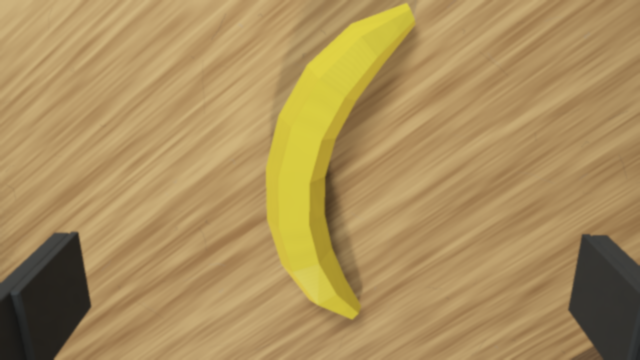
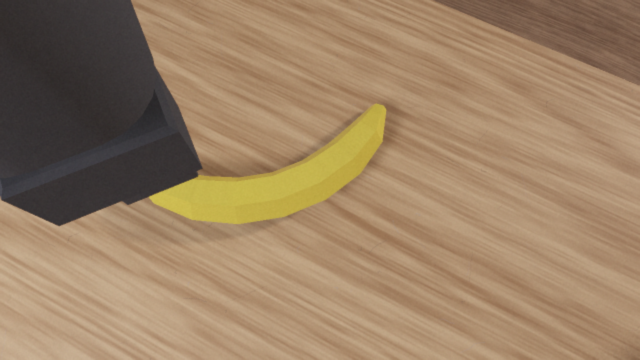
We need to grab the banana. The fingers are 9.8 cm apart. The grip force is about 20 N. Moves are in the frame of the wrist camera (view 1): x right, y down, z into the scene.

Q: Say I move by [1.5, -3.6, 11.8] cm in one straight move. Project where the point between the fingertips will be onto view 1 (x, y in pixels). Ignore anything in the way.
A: [360, 137]

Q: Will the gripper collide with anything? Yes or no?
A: No

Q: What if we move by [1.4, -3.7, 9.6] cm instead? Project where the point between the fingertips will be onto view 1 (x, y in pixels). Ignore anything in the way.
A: [361, 131]

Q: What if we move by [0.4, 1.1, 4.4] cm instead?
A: [340, 283]

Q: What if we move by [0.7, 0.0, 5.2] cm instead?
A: [348, 241]
